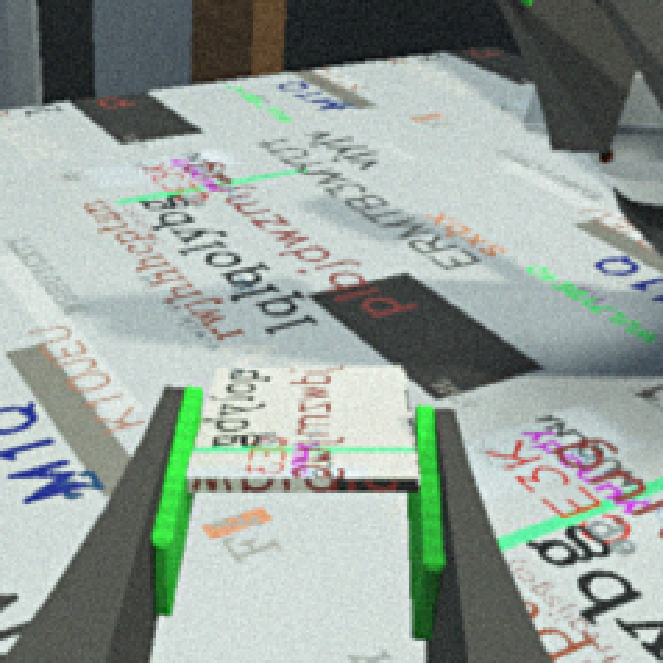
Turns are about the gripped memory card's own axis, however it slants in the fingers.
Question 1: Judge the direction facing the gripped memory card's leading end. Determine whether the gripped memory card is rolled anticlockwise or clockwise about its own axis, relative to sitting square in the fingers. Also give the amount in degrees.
5.4° clockwise

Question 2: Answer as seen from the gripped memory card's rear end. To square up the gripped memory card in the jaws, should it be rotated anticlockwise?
No

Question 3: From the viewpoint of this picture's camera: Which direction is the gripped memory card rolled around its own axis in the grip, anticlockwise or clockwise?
Anticlockwise

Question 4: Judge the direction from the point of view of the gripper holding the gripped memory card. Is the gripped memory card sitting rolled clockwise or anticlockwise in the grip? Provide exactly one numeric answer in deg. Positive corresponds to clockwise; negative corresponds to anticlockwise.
-5.4
